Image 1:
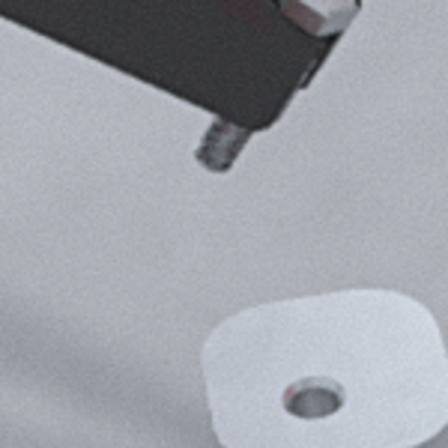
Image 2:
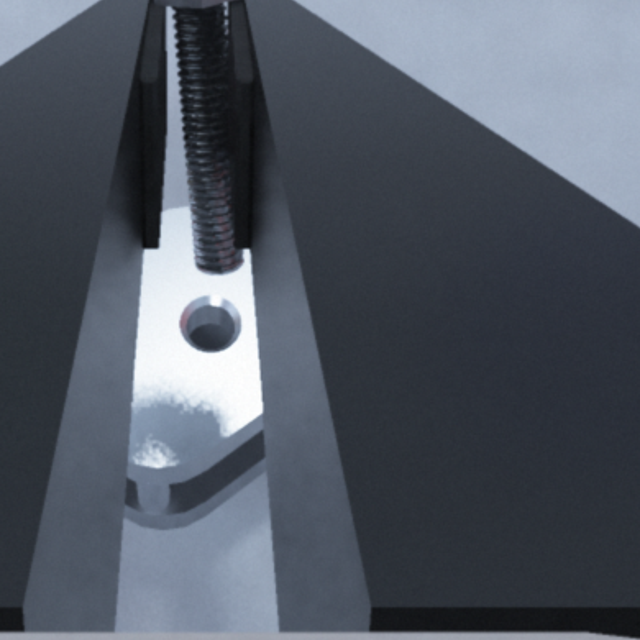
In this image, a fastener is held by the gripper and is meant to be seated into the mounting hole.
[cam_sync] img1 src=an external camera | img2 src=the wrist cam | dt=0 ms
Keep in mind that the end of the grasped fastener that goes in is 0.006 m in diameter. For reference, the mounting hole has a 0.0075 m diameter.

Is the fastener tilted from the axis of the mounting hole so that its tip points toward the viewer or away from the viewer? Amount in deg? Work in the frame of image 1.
Away, 14°

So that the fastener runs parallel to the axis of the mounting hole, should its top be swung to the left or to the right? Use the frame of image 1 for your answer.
Left

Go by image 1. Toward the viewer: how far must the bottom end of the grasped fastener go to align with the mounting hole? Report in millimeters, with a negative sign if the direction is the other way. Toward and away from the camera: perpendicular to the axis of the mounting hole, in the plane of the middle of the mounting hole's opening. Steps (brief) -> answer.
Image 1: tip at (212,158), mounting hole at (313,397)
Image 2: tip at (219,263), mounting hole at (210,323)
Let g be the gap along the axis, d the offset away from image 1's camera, and s the offset to the right in image 1
s ≈ -10.5 mm
In image 1 it looks 35.1 mm out along the axis: 0.76 g + 0.66 d + 0.01 s = 35.1
In image 2 it looks 6.8 mm out along the axis: 0.43 g - 0.51 d + 0.75 s = 6.8
Solving: g = 41.2 mm, d = 5.9 mm
Answer: 5.9

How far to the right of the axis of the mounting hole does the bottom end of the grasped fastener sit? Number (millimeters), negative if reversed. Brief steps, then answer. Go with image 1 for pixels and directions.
Tip at (212,158), mounting hole at (313,397)
Gap along the axis ≈ 41.3 mm
Pushed straight in, it lands at (241,379)
Its miss has a component of 69.7 px to the left
Scale that way ≈ 6.67 px/mm
Offset = 69.7 / 6.67 = 10.4 mm
Answer: -10.4
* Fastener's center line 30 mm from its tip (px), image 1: (302,19)
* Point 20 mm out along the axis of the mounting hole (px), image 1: (302,293)
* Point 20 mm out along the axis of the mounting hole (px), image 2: (212,260)
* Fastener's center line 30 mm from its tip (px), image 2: (199,17)
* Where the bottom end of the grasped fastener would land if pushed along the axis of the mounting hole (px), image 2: (214,400)

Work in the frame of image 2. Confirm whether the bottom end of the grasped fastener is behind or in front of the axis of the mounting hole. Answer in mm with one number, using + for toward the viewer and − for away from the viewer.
12.0

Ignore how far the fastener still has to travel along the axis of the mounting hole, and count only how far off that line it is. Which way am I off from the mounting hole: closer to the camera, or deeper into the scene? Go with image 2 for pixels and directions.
Closer to the camera.
